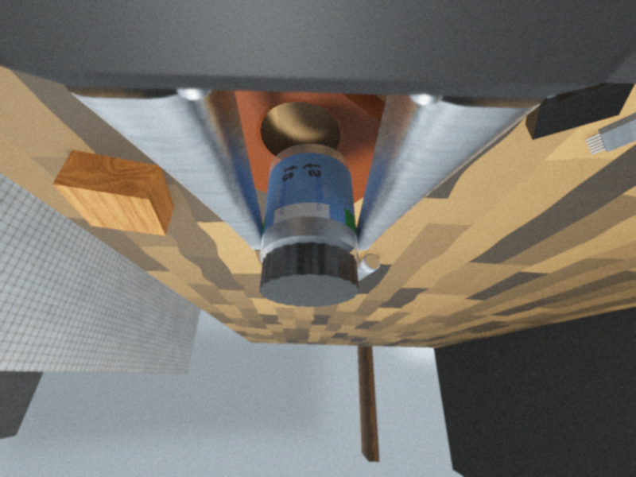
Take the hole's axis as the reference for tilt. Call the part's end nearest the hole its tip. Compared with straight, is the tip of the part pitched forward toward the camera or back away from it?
The tip is pitched back away from the camera.
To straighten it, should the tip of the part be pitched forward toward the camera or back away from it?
The tip should be pitched forward toward the camera.
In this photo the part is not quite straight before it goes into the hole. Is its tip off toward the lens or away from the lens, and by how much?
Away from the lens, 3°
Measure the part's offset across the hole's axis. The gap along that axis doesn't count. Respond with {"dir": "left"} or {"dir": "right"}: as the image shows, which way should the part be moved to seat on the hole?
{"dir": "left"}
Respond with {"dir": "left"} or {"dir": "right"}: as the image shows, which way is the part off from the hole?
{"dir": "right"}
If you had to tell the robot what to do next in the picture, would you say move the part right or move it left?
I'd say move it left.
